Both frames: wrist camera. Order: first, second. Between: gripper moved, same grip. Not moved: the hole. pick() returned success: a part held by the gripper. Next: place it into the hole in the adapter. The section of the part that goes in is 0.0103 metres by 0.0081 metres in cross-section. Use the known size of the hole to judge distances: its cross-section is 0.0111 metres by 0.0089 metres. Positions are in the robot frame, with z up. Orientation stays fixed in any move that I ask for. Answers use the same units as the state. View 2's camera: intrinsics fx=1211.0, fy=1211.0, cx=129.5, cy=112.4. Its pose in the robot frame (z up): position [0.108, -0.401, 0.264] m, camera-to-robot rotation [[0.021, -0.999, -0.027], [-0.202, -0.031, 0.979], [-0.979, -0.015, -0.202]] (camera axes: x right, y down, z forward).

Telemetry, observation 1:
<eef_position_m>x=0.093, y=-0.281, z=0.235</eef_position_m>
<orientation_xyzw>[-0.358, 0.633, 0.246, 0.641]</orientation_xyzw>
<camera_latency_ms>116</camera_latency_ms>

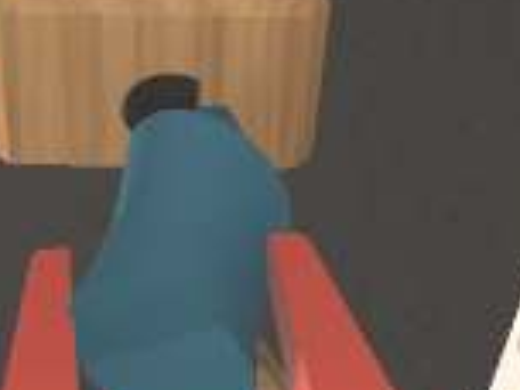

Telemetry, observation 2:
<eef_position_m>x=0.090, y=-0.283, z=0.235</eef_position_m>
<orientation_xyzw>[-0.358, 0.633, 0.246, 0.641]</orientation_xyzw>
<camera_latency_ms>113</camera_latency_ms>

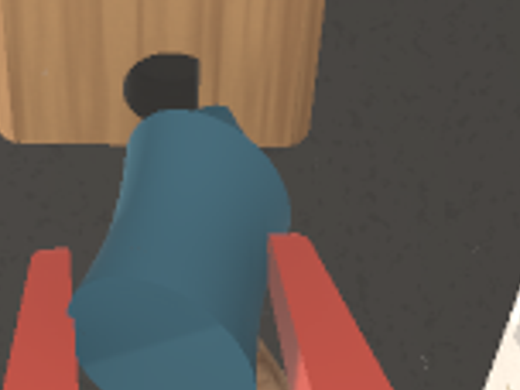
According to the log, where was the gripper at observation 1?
x=0.093, y=-0.281, z=0.235

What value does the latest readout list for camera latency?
113 ms
